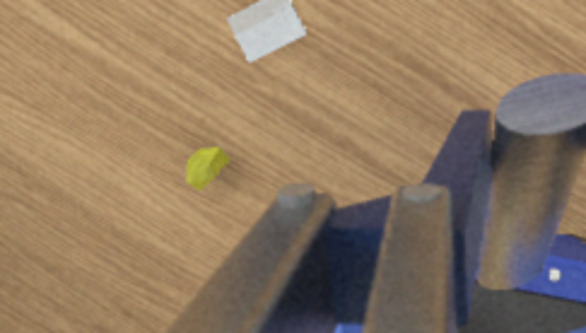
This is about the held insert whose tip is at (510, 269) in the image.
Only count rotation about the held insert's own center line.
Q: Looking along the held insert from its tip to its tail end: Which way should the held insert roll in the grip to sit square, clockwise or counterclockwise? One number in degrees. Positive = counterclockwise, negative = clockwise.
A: +17.7
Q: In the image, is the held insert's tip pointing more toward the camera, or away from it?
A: away
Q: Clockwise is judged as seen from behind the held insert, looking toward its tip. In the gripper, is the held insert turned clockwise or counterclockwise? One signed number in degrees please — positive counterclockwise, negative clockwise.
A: +17.7
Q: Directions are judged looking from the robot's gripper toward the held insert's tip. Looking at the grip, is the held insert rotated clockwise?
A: no
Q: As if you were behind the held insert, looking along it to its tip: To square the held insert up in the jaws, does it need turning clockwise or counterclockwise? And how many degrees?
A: 17.7° clockwise
